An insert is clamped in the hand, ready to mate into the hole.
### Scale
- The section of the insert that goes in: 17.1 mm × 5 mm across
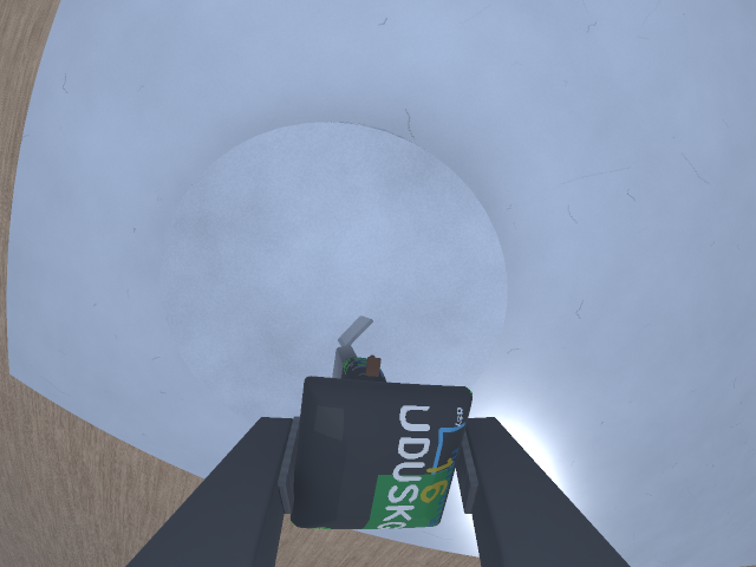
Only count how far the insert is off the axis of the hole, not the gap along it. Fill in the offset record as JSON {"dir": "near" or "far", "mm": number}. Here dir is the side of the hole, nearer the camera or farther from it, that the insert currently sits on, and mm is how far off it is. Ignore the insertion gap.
{"dir": "far", "mm": 1.8}
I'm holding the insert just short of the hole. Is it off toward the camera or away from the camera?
It's off away from the camera.
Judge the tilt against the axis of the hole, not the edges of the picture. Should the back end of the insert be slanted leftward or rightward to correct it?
It should be slanted leftward.
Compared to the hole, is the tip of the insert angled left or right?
Left.
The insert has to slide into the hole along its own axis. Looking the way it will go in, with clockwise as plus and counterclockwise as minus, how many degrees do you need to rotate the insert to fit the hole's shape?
+30°
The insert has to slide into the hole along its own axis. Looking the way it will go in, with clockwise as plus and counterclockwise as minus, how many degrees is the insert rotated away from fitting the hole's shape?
-30°
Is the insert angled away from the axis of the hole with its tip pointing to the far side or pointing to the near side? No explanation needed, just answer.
Far side
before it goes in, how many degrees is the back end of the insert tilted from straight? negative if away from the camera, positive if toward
+15°
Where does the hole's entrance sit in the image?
(354, 331)
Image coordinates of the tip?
(340, 367)
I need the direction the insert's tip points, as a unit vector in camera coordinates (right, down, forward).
[-0.22, -0.15, 0.97]
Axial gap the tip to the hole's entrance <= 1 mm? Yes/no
No
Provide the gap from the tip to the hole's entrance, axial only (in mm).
23.0 mm
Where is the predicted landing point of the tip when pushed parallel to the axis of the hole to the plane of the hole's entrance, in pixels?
(345, 334)
